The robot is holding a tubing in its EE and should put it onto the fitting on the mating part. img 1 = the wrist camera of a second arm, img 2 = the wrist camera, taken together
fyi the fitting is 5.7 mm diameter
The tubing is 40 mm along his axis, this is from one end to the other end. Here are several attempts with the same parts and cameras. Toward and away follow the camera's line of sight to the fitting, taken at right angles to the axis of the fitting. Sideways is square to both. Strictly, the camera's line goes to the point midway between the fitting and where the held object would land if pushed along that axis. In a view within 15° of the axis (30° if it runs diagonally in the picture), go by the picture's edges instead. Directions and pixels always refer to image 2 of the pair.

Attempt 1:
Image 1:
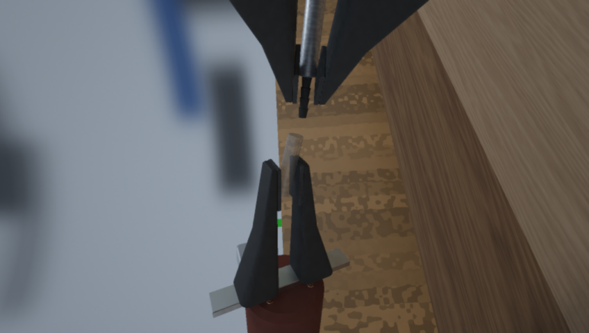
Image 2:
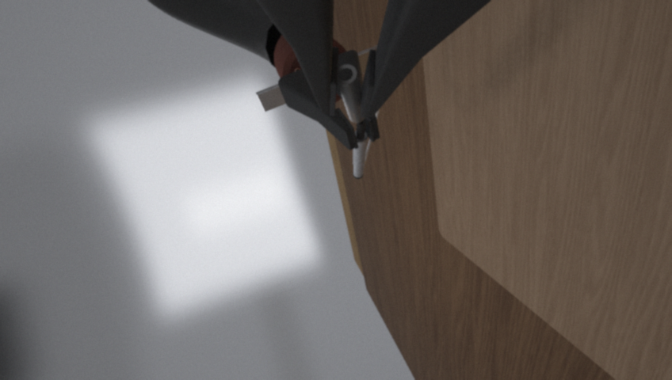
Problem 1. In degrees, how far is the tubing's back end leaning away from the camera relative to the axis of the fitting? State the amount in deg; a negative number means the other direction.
0.6
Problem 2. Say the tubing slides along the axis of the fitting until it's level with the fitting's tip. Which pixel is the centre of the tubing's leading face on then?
[357, 123]
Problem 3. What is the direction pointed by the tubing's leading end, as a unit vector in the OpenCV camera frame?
[0.19, 0.20, 0.96]
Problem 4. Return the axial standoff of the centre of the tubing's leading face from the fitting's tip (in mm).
11.1 mm

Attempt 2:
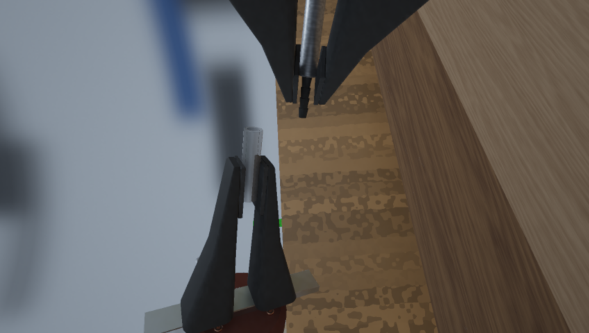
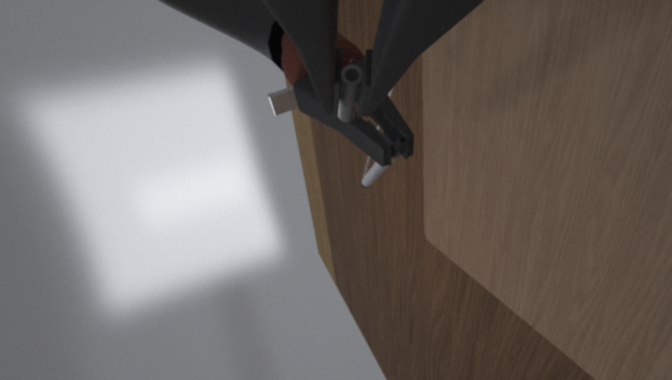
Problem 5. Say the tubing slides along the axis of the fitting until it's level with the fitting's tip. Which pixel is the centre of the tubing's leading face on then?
[345, 116]
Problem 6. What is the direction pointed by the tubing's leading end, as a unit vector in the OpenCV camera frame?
[-0.03, 0.18, 0.98]
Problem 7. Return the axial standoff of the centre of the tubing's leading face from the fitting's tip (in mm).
2.3 mm

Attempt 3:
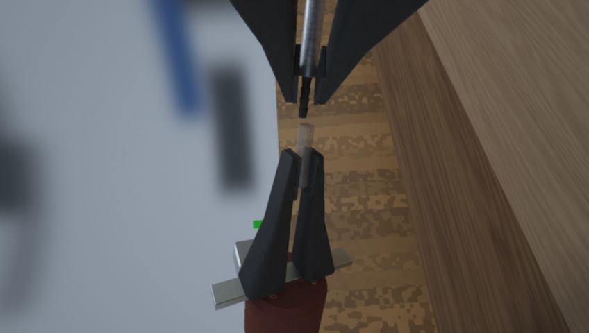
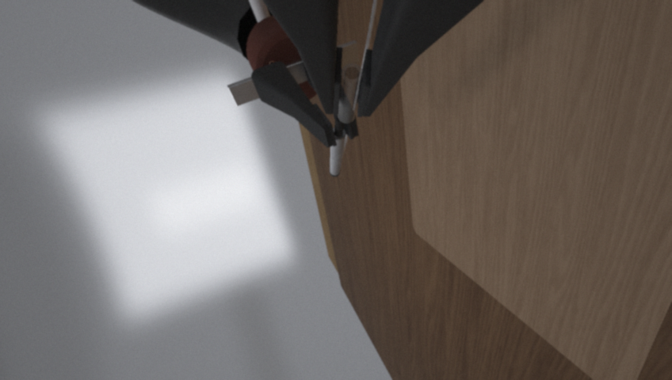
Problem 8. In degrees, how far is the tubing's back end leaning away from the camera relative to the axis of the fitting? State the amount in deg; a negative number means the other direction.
2.3
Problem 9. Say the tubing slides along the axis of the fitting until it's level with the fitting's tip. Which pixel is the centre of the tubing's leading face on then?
[345, 118]
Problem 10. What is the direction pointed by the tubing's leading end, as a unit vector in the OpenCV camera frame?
[-0.03, 0.22, 0.98]
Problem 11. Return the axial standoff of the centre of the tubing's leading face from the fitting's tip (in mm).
4.5 mm

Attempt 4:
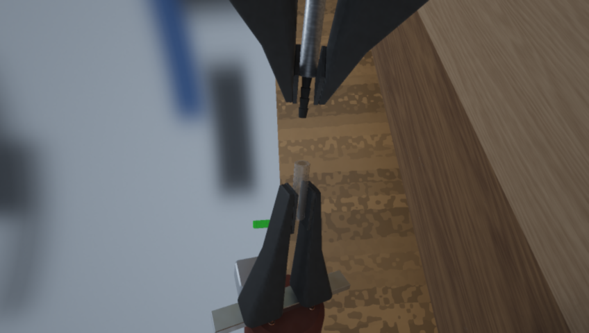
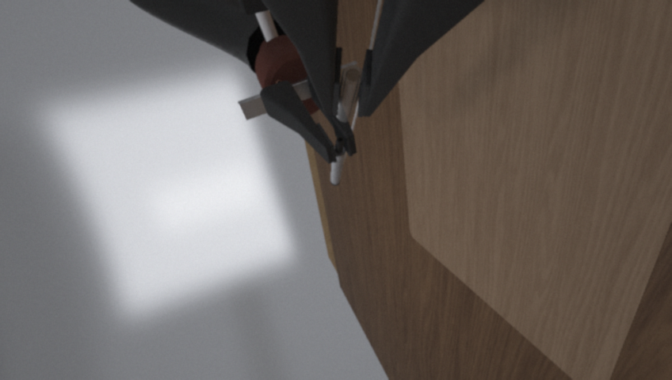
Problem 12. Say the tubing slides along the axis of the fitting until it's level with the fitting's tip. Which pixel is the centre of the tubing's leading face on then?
[342, 132]
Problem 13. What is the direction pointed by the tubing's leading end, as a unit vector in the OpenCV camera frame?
[-0.06, 0.18, 0.98]
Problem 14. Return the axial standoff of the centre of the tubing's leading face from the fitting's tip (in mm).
27.1 mm
